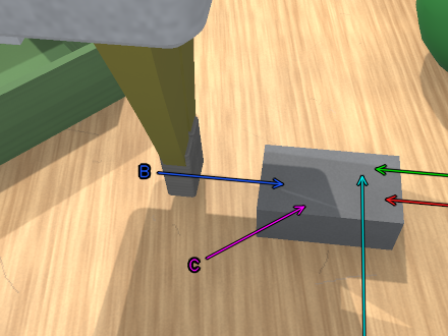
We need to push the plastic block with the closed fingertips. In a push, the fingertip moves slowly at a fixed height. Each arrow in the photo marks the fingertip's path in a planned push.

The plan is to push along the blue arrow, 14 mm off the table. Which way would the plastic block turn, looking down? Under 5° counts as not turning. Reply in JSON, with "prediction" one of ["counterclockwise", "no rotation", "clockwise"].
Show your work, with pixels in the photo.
The push goes from (158, 172) to (282, 184).
In the photo, it goes mostly right.
The center of mass is at (327, 196). Projected to the push's height, it's at (329, 188).
The push's line passes through the center of mass.
Pushing right, through the center of mass, slides it with almost no turn.
Answer: {"prediction": "no rotation"}
